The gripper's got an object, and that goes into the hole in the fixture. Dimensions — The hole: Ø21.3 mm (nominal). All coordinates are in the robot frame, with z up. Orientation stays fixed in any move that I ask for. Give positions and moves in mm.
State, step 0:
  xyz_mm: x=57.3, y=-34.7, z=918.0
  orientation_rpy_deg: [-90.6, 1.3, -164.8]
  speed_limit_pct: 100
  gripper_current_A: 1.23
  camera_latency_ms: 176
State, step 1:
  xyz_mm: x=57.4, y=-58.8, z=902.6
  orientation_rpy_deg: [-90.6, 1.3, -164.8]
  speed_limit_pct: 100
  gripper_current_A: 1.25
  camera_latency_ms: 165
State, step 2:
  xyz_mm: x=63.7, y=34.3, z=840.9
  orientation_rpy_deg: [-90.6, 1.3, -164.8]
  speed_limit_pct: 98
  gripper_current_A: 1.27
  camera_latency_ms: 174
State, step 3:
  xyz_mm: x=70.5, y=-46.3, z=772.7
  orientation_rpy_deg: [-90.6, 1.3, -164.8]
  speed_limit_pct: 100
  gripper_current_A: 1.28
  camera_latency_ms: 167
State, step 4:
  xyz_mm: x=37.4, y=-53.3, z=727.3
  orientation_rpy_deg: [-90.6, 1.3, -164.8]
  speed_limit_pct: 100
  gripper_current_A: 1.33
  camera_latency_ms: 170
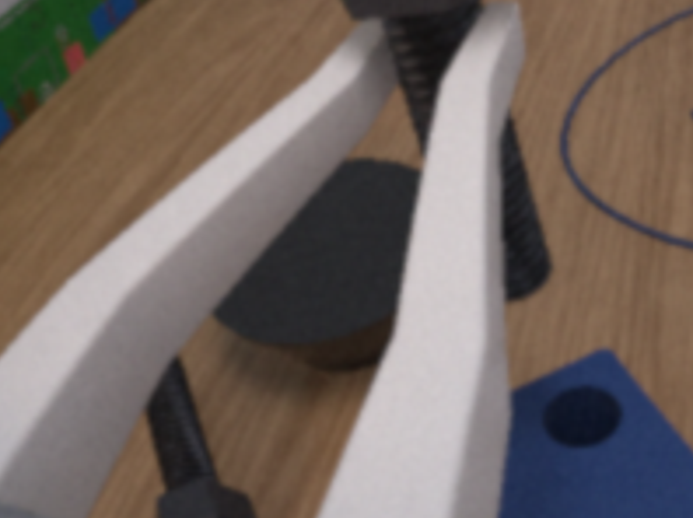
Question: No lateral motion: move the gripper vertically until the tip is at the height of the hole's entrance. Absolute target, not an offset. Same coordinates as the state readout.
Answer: x=37.4, y=-53.3, z=670.4
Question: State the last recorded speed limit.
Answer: 100%
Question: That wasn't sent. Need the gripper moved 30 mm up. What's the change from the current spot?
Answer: x=0.0, y=0.0, z=30.0
